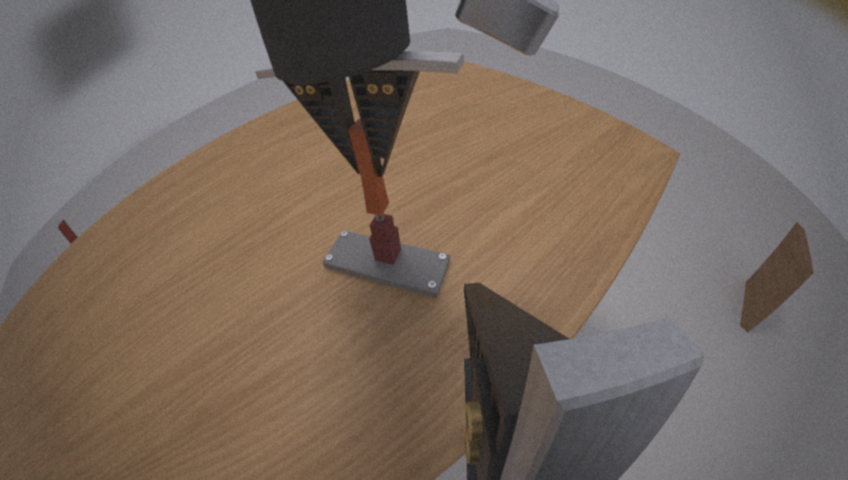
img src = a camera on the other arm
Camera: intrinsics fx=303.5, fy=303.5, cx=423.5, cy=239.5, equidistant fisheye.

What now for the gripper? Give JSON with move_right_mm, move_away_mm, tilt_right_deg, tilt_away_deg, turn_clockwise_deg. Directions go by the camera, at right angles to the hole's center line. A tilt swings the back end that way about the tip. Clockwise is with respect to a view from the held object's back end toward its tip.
{"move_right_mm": 0.4, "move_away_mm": 0.0, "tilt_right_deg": 0, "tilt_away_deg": 0, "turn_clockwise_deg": 2}
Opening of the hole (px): (381, 220)
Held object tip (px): (380, 220)
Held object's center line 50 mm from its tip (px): (370, 166)
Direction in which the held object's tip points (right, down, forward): [0.04, 0.66, 0.75]
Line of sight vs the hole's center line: 46.4°
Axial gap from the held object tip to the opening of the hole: 0.1 mm
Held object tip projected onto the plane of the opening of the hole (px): (380, 220)
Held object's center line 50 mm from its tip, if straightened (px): (370, 166)
